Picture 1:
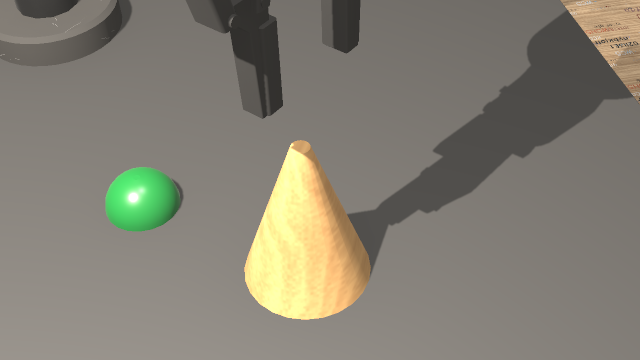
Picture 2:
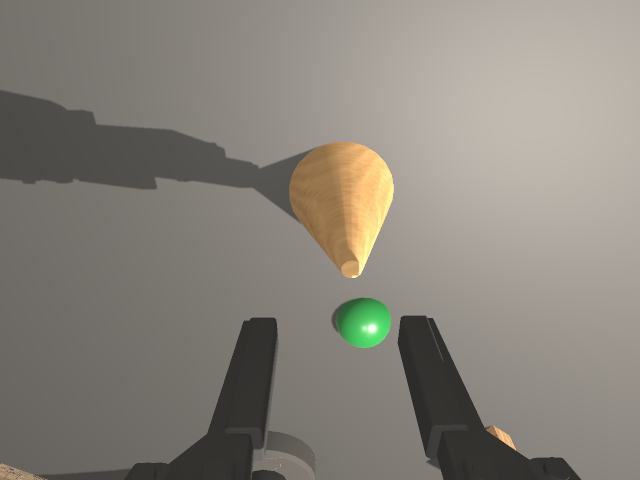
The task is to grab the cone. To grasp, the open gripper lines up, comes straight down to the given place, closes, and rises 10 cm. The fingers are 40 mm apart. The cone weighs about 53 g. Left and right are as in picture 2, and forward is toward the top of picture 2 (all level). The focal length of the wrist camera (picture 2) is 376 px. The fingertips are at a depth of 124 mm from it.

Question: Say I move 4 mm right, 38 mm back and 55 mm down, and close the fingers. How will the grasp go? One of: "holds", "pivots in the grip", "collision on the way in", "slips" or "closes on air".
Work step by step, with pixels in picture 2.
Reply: Open fingertips: [299, 310] and [378, 309]
Their height above the table: 56 mm
Way in: clear.
Between the pads: nothing. They close 23 mm to the side of it.
Answer: closes on air
